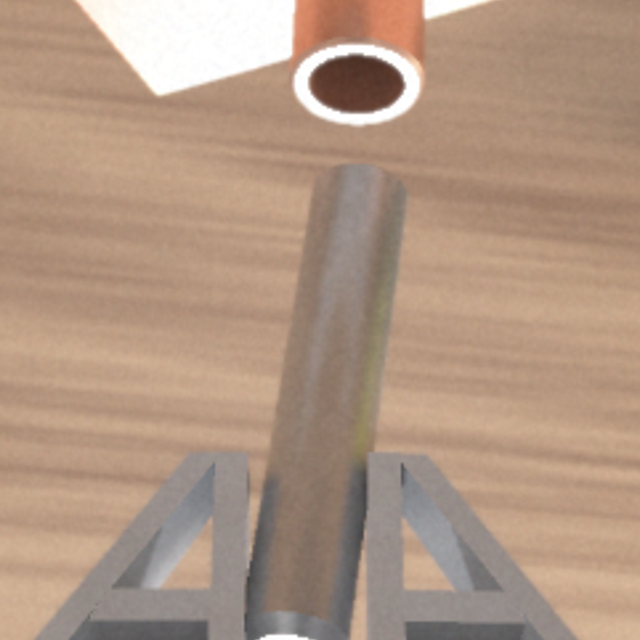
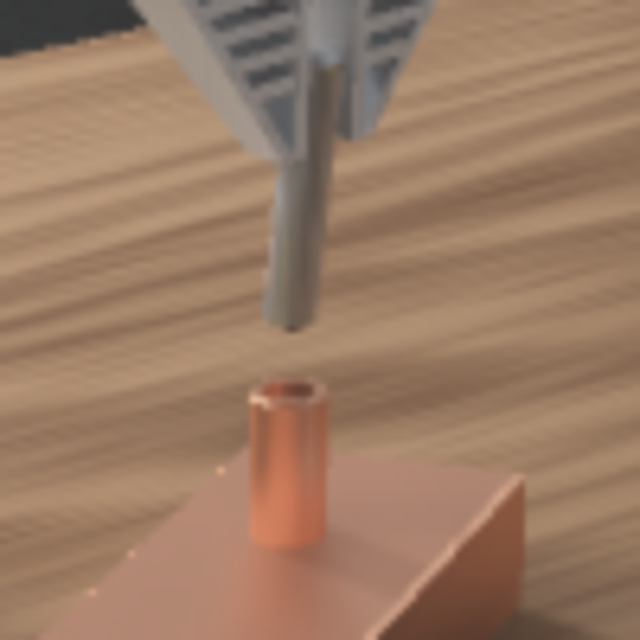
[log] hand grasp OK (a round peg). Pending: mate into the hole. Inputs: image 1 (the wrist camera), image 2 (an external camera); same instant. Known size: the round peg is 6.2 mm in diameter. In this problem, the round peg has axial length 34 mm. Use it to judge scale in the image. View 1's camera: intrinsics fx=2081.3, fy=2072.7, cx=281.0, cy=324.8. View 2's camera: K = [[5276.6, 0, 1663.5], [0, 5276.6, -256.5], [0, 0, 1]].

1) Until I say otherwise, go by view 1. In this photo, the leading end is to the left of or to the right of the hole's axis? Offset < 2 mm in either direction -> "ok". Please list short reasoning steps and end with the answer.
Leading end at (362, 182), hole at (356, 84)
Gap along the axis ≈ 8.5 mm
Pushed straight in, it lands at (365, 80)
Its miss has a component of 8.4 px to the right
Scale that way ≈ 14.92 px/mm
Offset = 8.4 / 14.92 = 0.6 mm
=> ok

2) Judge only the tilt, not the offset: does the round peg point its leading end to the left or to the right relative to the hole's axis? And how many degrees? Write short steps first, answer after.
Leading end at (362, 182)
30 mm back along its center line: (300, 593)
If it were straight, that would be at (349, 606)
The difference has a component of 48.7 px to the left
At about 17.56 px/mm, that's 48.7 / 17.56 = 2.8 mm
Its back end leans asin(2.8 / 30) = 5° that way, so its leading end points to the right
=> Right, 5 degrees

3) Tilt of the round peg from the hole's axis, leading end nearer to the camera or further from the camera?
Further
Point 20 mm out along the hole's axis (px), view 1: (348, 336)
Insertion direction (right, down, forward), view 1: [0.05, -0.85, 0.53]
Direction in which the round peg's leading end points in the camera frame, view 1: [0.14, -0.82, 0.56]
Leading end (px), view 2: (288, 325)
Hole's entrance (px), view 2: (288, 390)
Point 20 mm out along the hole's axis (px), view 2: (289, 230)
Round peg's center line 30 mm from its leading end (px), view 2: (315, 81)
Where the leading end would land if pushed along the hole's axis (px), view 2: (288, 392)
